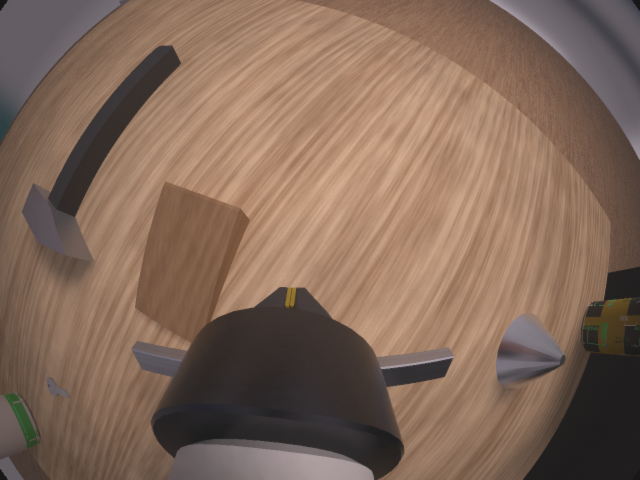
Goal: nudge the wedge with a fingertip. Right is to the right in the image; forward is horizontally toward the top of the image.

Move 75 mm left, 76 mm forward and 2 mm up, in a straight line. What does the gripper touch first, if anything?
The wedge

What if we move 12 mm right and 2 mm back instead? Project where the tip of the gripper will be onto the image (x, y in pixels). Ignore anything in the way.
[315, 304]

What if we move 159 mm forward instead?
[301, 74]

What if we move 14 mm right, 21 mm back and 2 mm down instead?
[319, 340]
